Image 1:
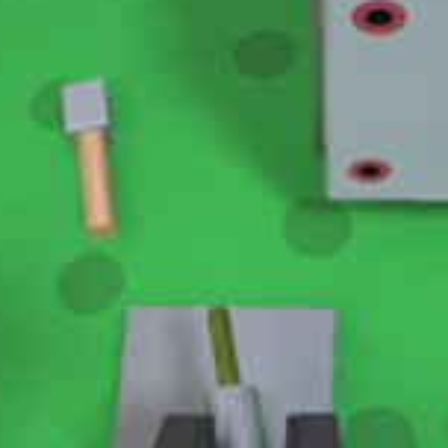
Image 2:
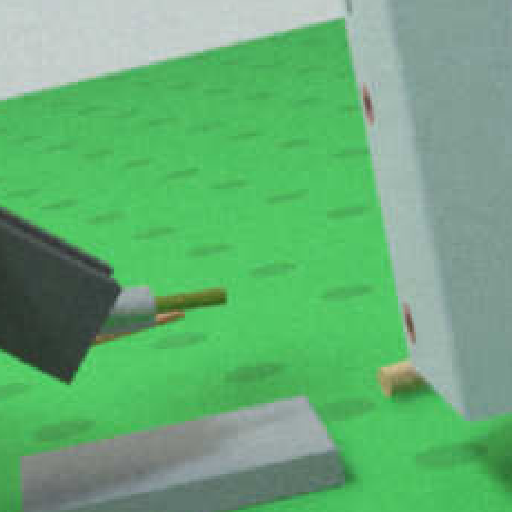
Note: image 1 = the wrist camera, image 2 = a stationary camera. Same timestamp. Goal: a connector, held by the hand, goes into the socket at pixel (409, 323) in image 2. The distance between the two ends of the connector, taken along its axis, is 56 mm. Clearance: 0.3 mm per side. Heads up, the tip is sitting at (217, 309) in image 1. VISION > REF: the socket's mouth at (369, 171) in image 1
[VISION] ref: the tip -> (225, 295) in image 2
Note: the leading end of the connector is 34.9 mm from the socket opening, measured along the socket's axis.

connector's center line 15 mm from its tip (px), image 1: (229, 381)
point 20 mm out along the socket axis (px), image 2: (319, 343)
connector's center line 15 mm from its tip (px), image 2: (162, 305)
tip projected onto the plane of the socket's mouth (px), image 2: (374, 262)
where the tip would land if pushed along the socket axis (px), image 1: (225, 150)

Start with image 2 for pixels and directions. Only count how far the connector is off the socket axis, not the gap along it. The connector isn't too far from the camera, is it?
Yes, it is.

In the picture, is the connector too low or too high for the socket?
It's too high in the picture.

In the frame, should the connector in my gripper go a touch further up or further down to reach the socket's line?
down

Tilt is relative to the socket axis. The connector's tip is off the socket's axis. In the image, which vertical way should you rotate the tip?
Up

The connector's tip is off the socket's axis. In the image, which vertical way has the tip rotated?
Down

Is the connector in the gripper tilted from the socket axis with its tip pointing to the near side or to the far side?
far side

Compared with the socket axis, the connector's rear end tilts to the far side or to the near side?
near side

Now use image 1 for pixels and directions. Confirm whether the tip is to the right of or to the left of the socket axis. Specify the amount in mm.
29 mm left
